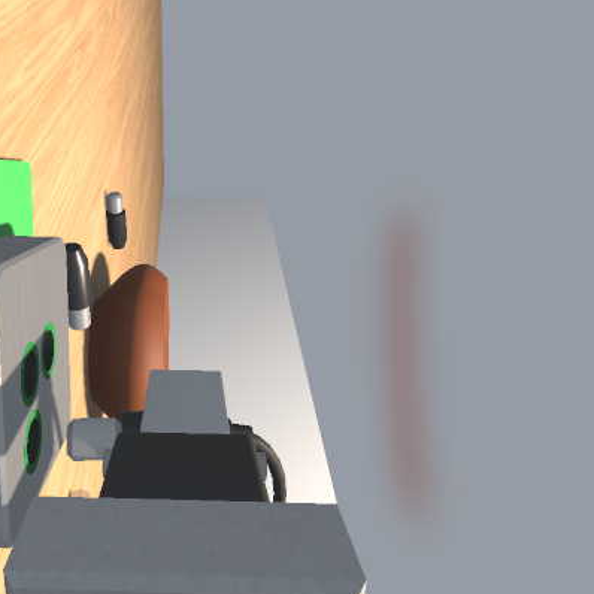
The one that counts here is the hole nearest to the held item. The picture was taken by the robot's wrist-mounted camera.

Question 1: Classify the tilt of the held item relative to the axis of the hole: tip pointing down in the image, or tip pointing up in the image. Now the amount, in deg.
3 deg down
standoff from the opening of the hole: 7 mm
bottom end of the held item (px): (67, 439)
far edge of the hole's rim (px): (39, 441)
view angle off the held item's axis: 86 deg
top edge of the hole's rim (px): (35, 417)
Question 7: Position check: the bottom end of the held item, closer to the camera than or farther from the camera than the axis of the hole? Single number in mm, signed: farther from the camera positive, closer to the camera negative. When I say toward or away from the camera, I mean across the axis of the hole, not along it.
5
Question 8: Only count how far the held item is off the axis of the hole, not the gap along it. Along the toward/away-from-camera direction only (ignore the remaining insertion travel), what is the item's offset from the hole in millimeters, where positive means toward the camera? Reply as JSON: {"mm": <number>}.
{"mm": -5}
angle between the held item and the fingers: 98 deg
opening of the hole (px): (33, 441)
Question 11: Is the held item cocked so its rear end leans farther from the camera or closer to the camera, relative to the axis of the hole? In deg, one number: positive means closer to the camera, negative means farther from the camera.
-8
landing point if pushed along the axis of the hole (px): (39, 439)
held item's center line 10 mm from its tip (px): (106, 438)
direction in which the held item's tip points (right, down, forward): [-0.99, -0.01, -0.12]
